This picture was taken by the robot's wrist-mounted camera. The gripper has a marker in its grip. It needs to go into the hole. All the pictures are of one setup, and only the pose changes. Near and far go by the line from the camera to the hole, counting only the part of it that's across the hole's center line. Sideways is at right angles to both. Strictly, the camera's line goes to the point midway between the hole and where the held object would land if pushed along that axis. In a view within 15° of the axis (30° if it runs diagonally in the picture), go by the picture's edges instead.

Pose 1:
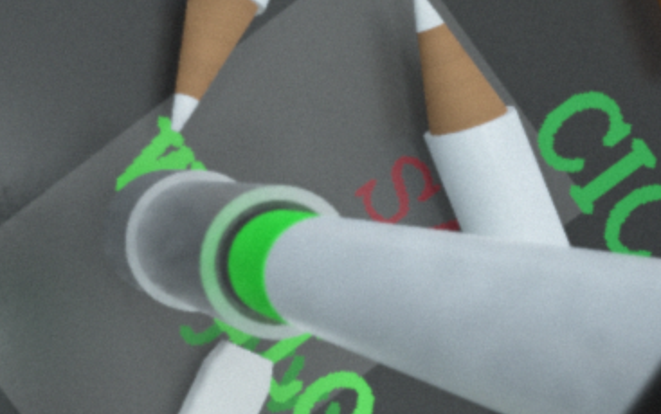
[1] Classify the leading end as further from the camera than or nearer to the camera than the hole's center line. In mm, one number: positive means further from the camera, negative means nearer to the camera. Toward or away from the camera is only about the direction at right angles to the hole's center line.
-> 0
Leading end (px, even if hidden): (279, 263)
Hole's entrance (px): (277, 262)

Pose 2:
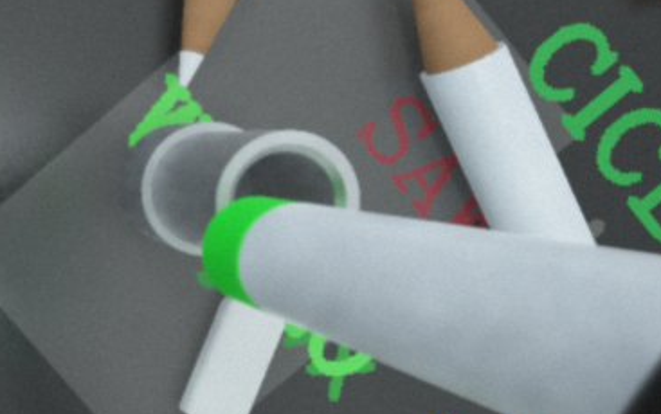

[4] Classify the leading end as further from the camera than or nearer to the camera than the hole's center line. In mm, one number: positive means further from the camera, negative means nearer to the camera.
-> -9
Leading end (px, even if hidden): (251, 249)
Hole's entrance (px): (287, 202)

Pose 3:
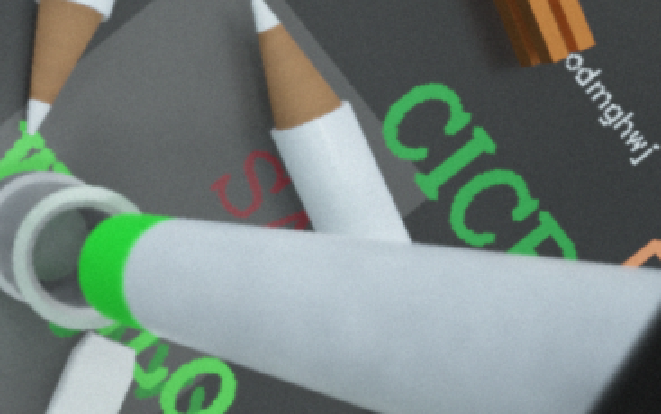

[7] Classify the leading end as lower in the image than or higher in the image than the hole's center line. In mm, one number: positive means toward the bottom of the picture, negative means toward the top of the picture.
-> 0
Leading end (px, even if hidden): (124, 267)
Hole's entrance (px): (85, 258)

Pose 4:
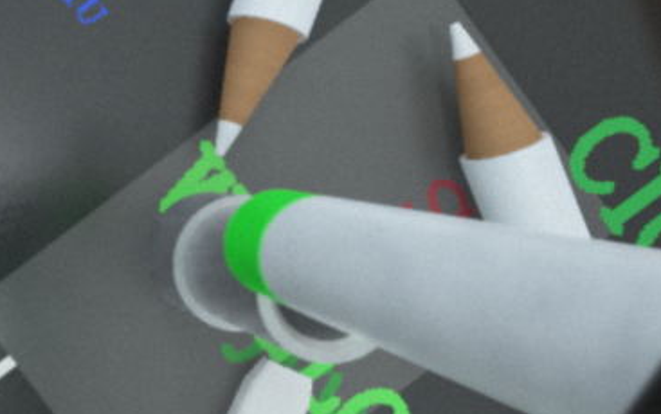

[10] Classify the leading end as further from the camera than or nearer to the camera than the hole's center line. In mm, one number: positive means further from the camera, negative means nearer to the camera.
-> -14
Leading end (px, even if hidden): (274, 241)
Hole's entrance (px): (331, 290)

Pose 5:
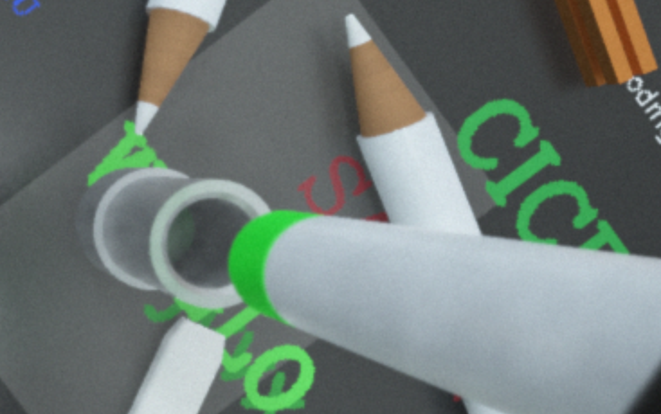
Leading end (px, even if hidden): (279, 263)
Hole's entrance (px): (214, 244)

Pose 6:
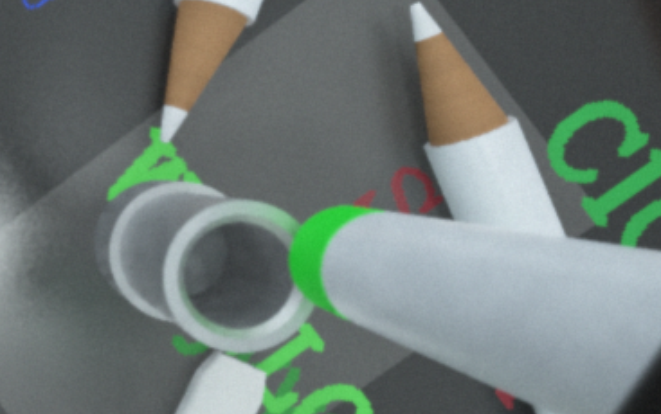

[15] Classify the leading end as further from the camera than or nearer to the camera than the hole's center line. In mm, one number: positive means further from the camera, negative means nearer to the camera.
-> +14
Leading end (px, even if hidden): (342, 258)
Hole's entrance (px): (241, 276)

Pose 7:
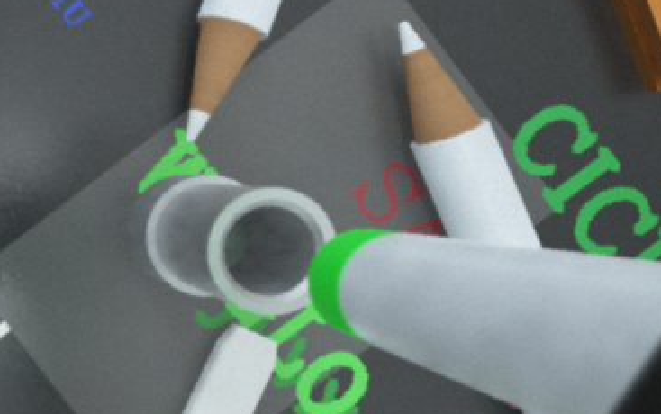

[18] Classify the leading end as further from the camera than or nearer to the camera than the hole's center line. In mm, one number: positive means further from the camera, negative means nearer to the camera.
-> +2
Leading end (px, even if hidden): (361, 281)
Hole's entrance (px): (272, 251)

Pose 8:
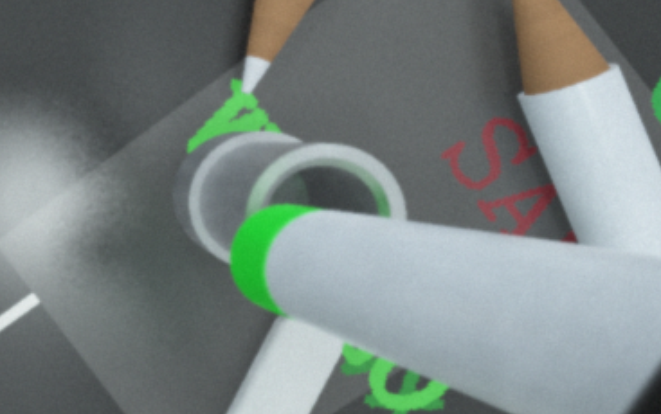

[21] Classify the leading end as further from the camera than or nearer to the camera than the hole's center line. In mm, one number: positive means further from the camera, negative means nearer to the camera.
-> -6
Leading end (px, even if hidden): (280, 257)
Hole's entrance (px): (324, 219)
